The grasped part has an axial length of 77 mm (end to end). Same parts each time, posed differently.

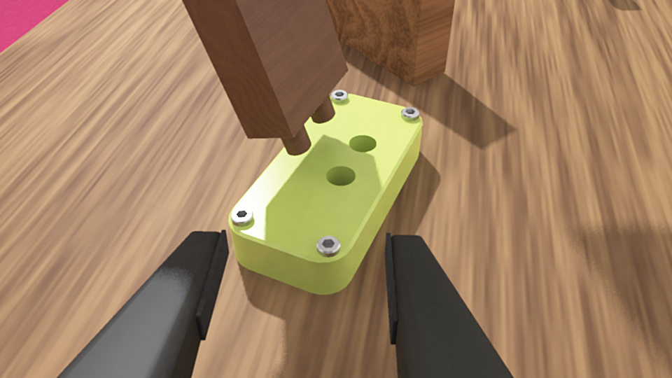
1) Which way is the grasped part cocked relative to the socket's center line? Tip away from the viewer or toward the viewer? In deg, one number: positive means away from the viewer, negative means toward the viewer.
-8

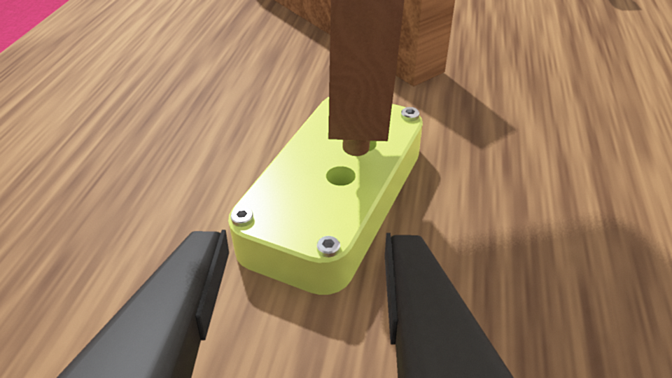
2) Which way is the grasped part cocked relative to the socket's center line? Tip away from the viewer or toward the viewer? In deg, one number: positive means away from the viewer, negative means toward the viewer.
0

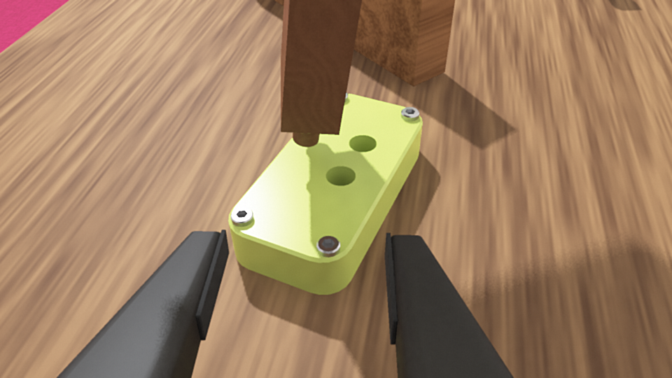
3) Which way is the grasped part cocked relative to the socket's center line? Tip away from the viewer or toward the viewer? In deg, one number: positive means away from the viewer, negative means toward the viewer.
3
